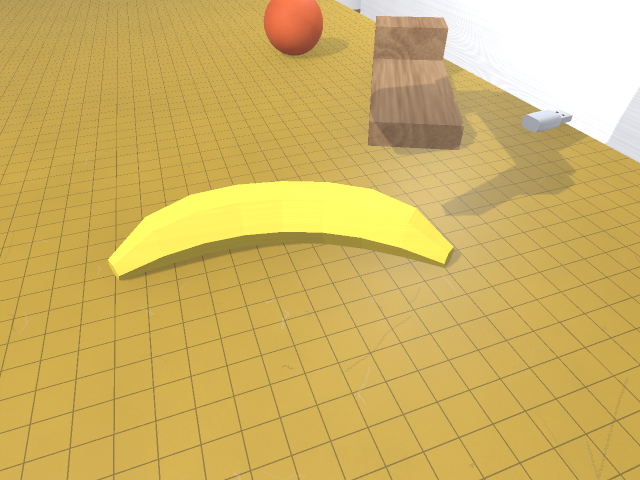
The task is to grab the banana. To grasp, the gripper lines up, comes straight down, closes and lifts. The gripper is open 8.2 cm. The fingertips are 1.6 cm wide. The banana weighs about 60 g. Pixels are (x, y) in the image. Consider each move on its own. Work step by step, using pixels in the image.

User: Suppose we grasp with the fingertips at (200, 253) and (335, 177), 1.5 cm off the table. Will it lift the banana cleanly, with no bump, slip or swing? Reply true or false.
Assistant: Way in: clear.
The fingers overlap it by 1.0 cm from their tips.
They meet a corner or a slope.
That's too steep for friction to hold.
Answer: false

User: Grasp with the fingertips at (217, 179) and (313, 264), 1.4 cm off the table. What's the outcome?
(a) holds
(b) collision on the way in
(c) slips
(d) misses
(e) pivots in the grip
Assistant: Way in: clear.
The fingers overlap it by 1.2 cm from their tips.
They meet a corner or a slope.
That's too steep for friction to hold.
Answer: c
